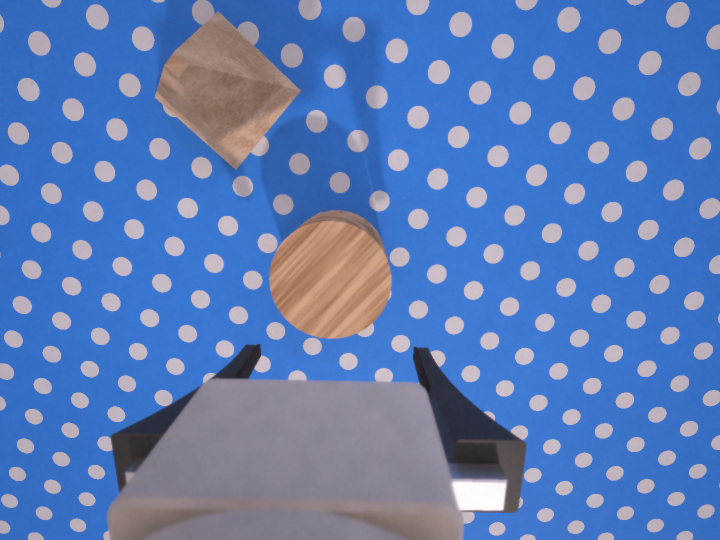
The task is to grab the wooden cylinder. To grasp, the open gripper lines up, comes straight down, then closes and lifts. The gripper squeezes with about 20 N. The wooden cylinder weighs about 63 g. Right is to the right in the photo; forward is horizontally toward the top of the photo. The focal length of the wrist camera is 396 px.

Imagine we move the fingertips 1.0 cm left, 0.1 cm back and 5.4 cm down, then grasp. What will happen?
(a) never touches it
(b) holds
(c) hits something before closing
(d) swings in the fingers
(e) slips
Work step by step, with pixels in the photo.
Open fingertips: (267, 309) and (383, 311)
Their height above the table: 0.8 cm
Way in: clear.
The fingers overlap it by 4.0 cm from their tips.
They meet a corner or a slope.
That's too steep for friction to hold.
Answer: e
